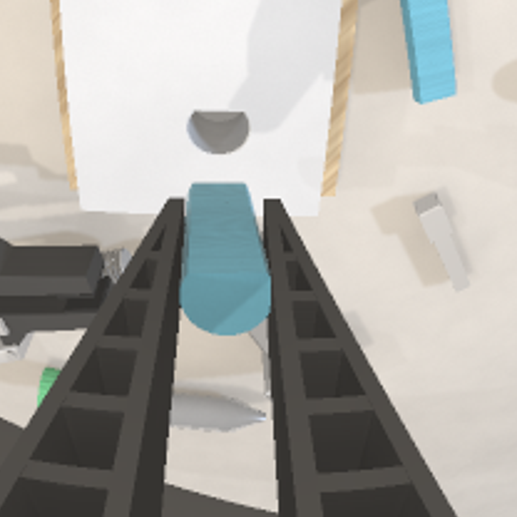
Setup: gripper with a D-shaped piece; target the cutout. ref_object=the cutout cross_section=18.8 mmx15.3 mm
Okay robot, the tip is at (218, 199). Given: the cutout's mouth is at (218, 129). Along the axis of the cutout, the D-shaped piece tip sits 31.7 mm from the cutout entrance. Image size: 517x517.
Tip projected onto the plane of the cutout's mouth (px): (219, 138)
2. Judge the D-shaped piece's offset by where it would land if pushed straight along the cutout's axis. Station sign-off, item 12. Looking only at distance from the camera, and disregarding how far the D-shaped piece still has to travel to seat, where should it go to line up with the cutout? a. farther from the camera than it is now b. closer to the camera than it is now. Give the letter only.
b
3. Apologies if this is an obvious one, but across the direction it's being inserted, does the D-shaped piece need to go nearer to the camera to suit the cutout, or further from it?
nearer
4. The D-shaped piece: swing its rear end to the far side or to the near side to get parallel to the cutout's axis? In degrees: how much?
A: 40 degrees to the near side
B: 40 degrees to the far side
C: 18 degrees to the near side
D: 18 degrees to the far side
D
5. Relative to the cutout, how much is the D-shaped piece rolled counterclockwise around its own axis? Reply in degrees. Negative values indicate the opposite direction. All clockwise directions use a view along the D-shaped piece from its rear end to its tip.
1
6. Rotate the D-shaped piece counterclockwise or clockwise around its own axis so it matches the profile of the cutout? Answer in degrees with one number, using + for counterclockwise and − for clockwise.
-1
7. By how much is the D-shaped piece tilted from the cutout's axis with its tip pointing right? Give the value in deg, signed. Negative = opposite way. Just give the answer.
-2
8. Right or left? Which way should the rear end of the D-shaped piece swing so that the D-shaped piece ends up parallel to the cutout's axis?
Left
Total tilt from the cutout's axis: 18 degrees
